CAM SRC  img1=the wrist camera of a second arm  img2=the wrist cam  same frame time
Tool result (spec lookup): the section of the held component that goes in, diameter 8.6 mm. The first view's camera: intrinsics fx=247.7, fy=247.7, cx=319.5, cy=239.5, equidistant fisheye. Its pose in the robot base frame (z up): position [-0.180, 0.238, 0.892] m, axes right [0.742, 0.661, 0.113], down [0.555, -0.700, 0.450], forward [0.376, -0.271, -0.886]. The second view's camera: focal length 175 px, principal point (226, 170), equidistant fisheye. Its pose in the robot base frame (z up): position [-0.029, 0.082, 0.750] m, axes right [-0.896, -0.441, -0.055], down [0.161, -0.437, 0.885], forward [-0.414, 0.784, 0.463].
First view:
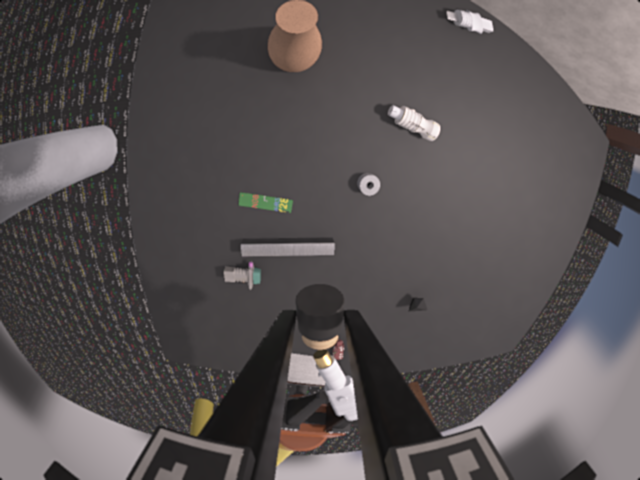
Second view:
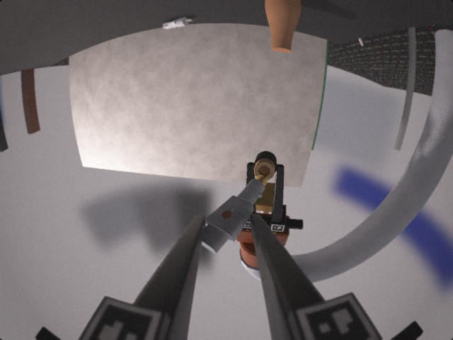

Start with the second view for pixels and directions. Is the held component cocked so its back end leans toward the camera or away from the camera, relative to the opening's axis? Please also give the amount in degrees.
20 deg away
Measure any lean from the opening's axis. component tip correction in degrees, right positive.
-21
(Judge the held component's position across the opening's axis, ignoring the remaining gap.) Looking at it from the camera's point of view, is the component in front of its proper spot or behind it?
front
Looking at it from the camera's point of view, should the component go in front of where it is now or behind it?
behind
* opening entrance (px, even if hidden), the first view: (320, 335)
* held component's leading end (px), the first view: (320, 353)
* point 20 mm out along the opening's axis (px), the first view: (320, 358)
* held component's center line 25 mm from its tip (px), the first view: (337, 383)
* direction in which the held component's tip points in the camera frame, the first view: [-0.40, -0.90, -0.19]
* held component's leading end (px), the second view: (262, 179)
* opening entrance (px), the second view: (264, 171)
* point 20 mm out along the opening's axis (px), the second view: (262, 182)
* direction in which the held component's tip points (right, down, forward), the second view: [0.61, -0.57, 0.56]
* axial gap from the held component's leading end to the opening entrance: 18.2 mm
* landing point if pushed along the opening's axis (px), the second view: (264, 169)
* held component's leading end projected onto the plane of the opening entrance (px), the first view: (320, 332)
